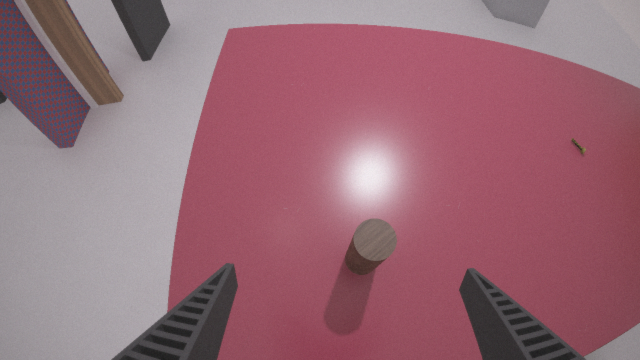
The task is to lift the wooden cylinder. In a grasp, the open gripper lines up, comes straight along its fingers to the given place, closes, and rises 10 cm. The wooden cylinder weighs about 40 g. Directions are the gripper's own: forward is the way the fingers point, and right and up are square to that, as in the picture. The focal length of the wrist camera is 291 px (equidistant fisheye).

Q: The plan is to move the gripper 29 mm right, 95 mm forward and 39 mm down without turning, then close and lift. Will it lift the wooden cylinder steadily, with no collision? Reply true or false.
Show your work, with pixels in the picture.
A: Open fingertips: [311, 233] and [439, 235]
Their height above the table: 67 mm
Way in: clear.
The fingers overlap it by 23 mm from their tips.
Width at the pads: 33 mm
Once gripped, the pads press on it head-on.
Weight: about 40 g
Center of mass: [367, 250]
The pads can hold that.
Answer: true

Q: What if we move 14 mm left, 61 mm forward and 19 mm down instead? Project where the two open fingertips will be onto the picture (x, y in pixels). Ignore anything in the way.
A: [244, 233] and [403, 239]

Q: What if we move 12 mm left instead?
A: [211, 272] and [440, 280]
